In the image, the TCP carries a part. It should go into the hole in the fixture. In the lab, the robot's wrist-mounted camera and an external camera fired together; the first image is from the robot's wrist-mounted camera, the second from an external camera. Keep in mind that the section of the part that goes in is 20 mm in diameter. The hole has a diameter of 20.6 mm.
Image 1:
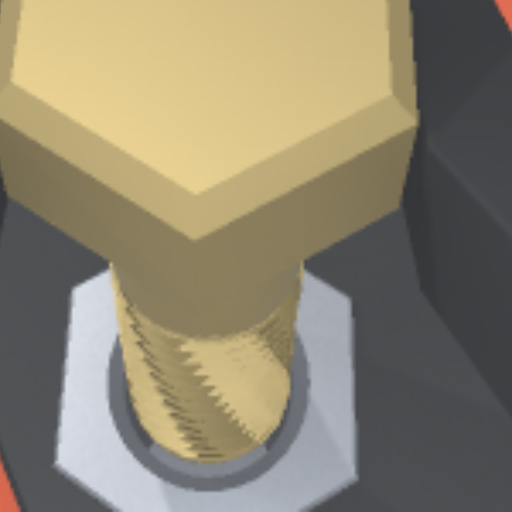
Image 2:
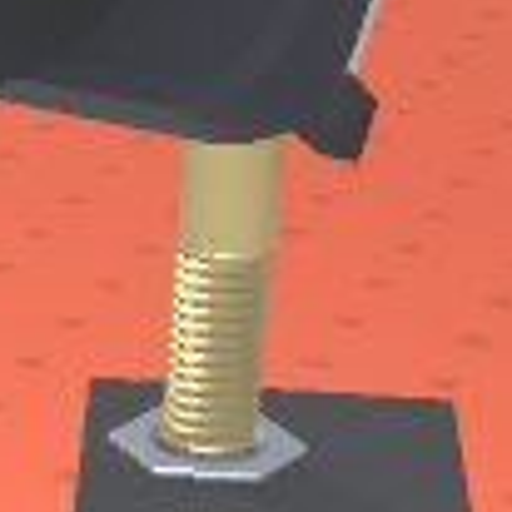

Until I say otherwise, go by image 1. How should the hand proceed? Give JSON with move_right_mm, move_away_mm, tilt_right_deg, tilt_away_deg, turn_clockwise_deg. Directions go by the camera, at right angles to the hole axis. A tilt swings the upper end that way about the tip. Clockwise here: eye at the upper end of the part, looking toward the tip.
{"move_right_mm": 0.0, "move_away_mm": 0.0, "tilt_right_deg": 0, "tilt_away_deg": 0, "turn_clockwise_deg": 0}
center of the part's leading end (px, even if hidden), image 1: (208, 377)
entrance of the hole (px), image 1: (208, 378)
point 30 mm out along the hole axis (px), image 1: (208, 286)
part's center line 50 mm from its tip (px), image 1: (206, 205)
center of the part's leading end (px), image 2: (207, 438)
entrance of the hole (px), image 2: (207, 439)
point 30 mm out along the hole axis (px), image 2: (220, 303)
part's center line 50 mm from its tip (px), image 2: (229, 208)
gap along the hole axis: 0.2 mm
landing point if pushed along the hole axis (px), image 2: (207, 439)
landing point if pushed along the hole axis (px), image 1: (208, 378)
